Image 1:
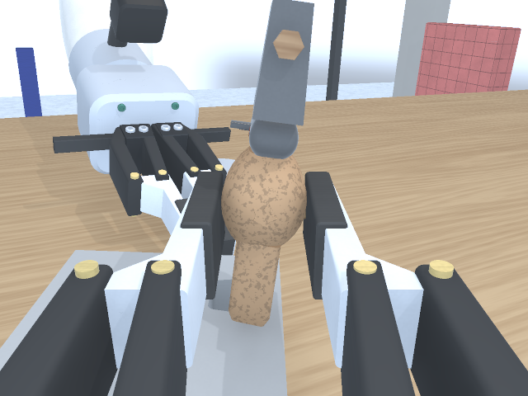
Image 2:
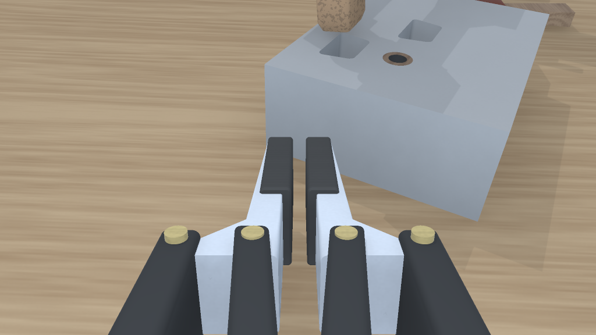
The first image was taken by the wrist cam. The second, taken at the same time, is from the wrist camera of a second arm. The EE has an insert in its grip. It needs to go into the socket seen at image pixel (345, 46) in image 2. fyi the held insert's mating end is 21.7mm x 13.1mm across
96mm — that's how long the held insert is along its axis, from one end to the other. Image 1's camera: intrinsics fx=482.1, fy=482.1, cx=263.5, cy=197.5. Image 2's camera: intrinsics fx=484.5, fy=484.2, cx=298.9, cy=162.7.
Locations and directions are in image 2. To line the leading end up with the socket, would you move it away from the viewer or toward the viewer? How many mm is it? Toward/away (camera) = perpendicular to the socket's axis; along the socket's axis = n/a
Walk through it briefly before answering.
Image 2: leading end at [343, 23], socket at [345, 46]
Image 1: leading end at [248, 310], socket at [228, 294]
Let g be the gap along the axis, d the offset away from image 2's camera, and s the offset to the right in image 2
s ≈ -1.9 mm
In image 2 it looks 8.8 mm out along the axis: 0.91 g + 0.42 d = 8.8
In image 1 it looks -5.1 mm out along the axis: 0.84 g - 0.52 d - 0.17 s = -5.1
Solving: g = 2.8 mm, d = 14.9 mm
Answer: Toward, 14.9 mm
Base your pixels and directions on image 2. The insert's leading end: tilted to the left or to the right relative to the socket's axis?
Right
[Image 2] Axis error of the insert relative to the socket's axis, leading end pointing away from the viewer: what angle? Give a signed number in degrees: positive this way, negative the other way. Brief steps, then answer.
If it were straight, the insert would be seen about 68° from end-on
It's seen about 67° from end-on
Its back end leans 68 - 67 = 1° toward the viewer, so its leading end points away from the viewer
Answer: 1
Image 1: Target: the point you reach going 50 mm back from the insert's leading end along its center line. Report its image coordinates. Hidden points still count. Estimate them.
[268, 165]
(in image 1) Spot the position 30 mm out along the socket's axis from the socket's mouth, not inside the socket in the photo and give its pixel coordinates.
[230, 218]
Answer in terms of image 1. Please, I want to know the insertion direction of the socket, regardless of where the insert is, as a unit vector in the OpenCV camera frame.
[-0.04, 0.93, 0.37]
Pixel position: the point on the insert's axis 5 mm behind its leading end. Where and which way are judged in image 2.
[342, 11]
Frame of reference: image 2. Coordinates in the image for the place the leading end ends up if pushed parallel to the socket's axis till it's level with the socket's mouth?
[342, 30]
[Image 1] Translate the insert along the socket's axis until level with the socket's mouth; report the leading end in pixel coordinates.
[248, 317]
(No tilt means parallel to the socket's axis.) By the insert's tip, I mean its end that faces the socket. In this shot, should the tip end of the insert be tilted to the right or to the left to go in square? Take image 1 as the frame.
It should be tilted to the right.
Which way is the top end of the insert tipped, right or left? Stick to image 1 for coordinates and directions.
It's tipped right.
